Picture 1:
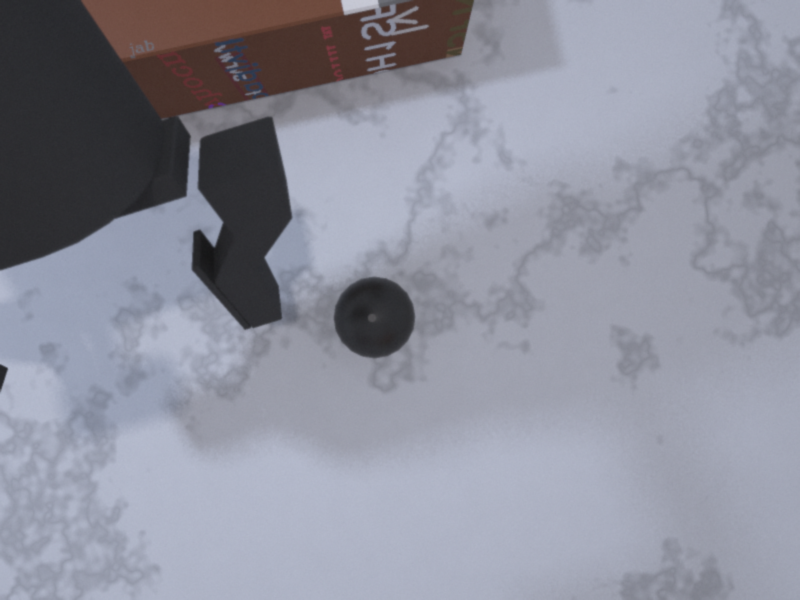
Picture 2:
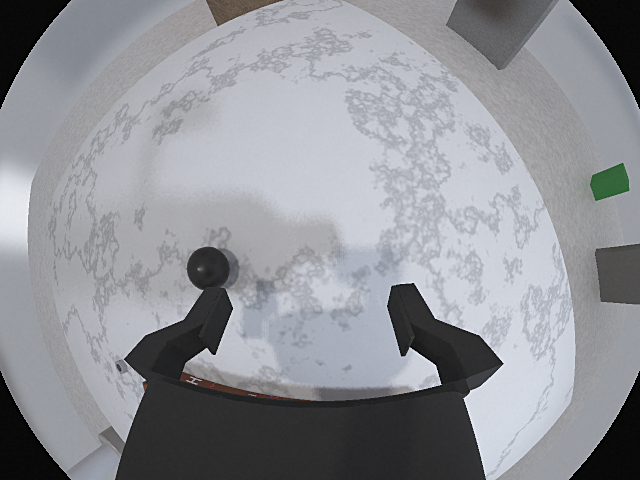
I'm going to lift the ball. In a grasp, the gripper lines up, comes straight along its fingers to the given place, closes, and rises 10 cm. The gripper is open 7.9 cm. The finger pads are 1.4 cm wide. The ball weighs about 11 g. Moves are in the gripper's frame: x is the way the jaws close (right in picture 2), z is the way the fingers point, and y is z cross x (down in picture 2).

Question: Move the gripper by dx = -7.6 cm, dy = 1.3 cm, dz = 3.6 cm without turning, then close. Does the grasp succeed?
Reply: Yes.
